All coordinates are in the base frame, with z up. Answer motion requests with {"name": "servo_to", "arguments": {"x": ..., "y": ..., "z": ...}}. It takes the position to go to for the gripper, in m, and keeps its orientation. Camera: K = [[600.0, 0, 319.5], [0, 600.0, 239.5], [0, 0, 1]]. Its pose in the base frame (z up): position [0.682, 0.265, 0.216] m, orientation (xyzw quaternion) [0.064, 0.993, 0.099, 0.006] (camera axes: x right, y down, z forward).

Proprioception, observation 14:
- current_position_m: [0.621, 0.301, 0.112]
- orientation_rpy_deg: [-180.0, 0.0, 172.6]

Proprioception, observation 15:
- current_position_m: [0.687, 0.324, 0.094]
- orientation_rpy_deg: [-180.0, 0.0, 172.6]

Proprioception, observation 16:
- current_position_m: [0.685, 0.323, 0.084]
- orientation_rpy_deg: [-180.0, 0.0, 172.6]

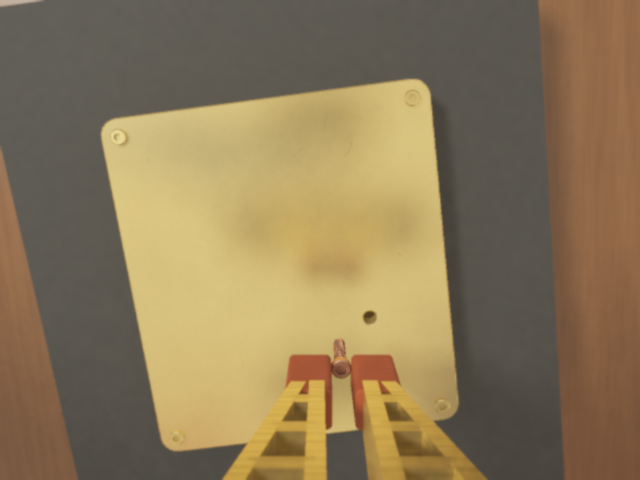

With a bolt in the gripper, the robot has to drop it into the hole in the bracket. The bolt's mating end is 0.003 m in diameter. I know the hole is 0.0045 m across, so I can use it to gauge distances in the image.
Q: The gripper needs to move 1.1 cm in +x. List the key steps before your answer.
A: Now at [0.685, 0.323, 0.084]
Move by [0.011, 0.000, 0.000]
x: 0.685 + 0.011 = 0.696
y: 0.323 + 0.000 = 0.323
z: 0.084 + 0.000 = 0.084
Final answer: {"name": "servo_to", "arguments": {"x": 0.696, "y": 0.323, "z": 0.084}}
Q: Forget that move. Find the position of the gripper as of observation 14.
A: [0.621, 0.301, 0.112]
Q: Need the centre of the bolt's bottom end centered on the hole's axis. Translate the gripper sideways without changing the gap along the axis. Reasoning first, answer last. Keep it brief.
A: Now at [0.685, 0.323, 0.084]
Move by [-0.010, 0.006, 0.000]
x: 0.685 - 0.010 = 0.675
y: 0.323 + 0.006 = 0.329
z: 0.084 + 0.000 = 0.084
Final answer: {"name": "servo_to", "arguments": {"x": 0.675, "y": 0.329, "z": 0.084}}
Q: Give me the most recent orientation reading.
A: [-180.0, 0.0, 172.6]
